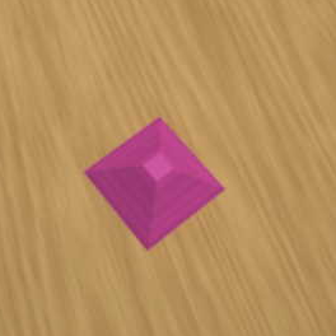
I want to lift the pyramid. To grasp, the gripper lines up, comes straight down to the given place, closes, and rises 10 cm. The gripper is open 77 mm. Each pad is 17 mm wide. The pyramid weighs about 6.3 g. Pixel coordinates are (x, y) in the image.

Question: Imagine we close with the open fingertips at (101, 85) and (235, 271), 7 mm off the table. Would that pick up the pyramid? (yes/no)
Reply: no
